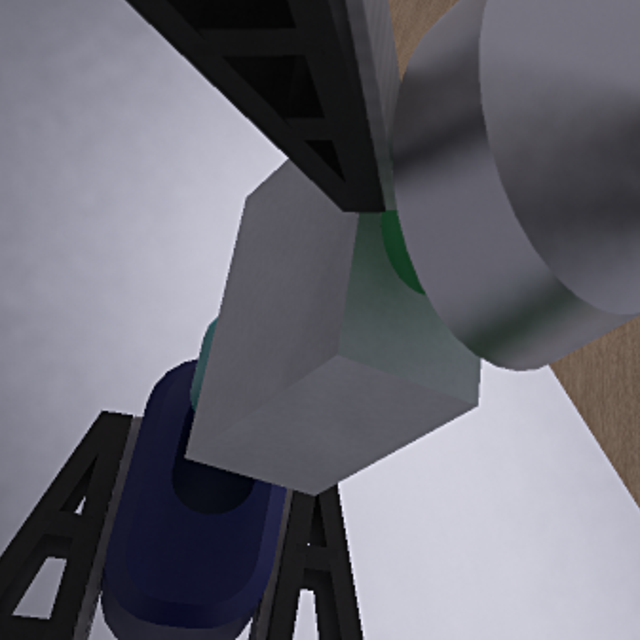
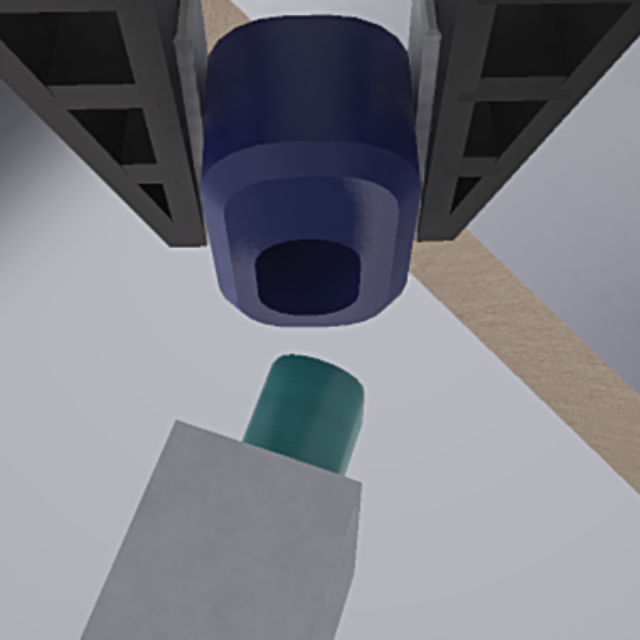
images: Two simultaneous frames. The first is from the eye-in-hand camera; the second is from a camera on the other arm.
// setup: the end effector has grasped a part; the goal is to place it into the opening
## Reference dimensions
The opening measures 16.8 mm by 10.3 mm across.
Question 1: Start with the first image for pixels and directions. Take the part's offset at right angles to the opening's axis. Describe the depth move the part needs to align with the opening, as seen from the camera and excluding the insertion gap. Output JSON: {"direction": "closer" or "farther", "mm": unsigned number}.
{"direction": "closer", "mm": 6.0}
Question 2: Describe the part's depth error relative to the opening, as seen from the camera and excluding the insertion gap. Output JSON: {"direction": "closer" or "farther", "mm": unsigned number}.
{"direction": "farther", "mm": 6.0}
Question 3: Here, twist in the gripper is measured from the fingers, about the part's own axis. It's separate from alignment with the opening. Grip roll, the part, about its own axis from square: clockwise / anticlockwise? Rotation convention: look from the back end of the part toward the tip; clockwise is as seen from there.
clockwise
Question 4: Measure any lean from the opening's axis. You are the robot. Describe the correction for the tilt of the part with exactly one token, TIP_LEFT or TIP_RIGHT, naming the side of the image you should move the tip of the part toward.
TIP_RIGHT
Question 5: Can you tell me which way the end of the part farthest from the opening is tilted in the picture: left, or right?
Right
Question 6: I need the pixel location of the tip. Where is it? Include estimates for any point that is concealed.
x=230, y=374
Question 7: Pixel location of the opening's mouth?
x=219, y=449
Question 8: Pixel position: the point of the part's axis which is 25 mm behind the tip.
x=334, y=297
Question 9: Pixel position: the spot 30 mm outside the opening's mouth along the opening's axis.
x=251, y=343
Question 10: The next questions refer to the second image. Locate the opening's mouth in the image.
x=308, y=280
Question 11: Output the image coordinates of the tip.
x=320, y=388
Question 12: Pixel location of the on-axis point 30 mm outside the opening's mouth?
x=314, y=603
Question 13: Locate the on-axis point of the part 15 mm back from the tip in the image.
x=266, y=536
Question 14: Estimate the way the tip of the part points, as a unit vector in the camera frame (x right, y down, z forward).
[0.32, -0.80, 0.51]
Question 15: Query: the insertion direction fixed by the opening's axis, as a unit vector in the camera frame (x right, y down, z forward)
[-0.03, -0.84, 0.54]
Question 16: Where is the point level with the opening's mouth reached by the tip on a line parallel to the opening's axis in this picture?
x=318, y=306
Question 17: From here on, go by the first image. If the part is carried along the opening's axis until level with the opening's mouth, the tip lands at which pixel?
x=222, y=403
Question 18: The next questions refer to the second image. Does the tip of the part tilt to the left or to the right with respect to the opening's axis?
right
